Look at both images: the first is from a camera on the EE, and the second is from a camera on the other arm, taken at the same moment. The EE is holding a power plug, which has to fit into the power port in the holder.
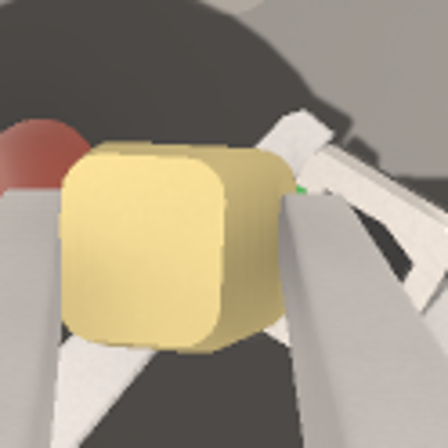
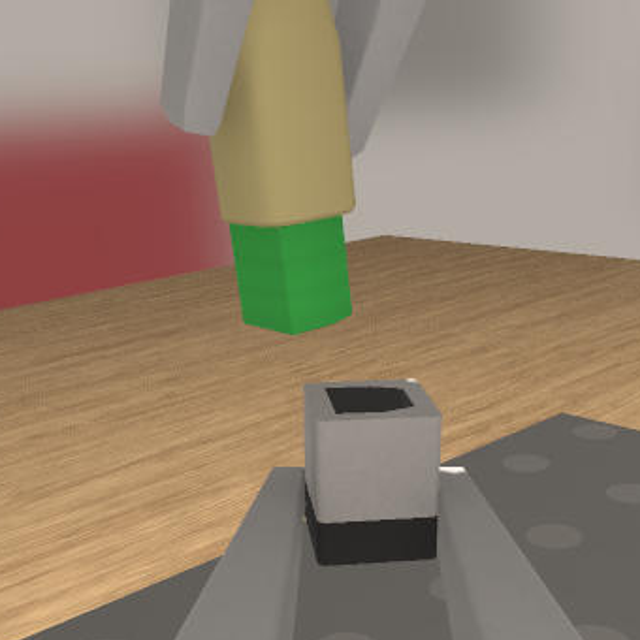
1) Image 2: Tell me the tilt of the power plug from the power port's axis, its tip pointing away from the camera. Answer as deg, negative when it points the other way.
1

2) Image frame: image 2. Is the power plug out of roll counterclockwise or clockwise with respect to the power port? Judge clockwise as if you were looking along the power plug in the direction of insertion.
Counterclockwise

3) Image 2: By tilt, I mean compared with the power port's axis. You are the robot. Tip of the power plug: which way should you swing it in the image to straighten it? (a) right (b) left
b

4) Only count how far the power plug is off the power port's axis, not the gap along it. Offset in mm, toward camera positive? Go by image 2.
1.3 mm

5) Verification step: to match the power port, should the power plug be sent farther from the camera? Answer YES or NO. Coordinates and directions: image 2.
YES
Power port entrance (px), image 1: [342, 271]
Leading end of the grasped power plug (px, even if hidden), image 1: [247, 232]
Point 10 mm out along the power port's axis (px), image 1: [336, 282]
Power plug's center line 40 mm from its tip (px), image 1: [151, 248]
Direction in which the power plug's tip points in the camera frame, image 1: [0.24, -0.03, 0.97]
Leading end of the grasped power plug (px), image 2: [301, 320]
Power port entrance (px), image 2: [369, 398]
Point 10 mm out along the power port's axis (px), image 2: [370, 337]
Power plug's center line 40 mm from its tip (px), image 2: [265, 34]
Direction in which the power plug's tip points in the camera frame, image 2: [0.10, 0.92, 0.38]
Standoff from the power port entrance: 12.9 mm
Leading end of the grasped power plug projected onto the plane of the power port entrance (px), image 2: [302, 401]
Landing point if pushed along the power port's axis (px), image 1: [259, 221]

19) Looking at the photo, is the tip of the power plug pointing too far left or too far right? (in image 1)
It's pointing too far right.

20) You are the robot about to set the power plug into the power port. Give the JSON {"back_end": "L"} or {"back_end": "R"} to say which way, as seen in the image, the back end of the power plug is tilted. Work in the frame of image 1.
{"back_end": "L"}

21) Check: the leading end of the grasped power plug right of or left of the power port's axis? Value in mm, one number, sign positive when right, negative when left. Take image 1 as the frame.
-9.2

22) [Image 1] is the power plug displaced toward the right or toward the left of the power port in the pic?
toward the left
